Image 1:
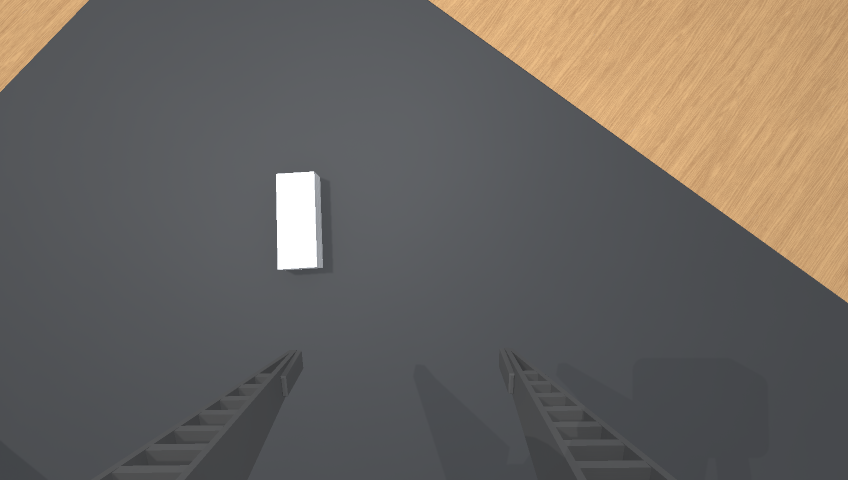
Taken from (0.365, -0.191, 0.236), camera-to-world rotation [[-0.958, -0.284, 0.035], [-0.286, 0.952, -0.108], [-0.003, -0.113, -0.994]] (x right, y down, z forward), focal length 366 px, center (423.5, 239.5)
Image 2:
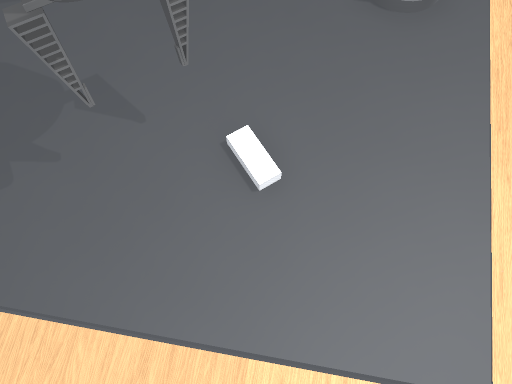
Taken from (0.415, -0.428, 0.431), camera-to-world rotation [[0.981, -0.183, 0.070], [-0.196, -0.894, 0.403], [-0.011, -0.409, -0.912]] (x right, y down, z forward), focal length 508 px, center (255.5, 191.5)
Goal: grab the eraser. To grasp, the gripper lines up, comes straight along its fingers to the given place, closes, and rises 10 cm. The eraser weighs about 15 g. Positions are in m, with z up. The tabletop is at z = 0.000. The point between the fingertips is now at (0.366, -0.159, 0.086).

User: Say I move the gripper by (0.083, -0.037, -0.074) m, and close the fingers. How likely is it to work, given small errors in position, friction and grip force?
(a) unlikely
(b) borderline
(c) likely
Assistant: b

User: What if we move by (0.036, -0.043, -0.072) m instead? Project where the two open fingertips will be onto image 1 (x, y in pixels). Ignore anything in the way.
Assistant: (308, 246) and (436, 245)
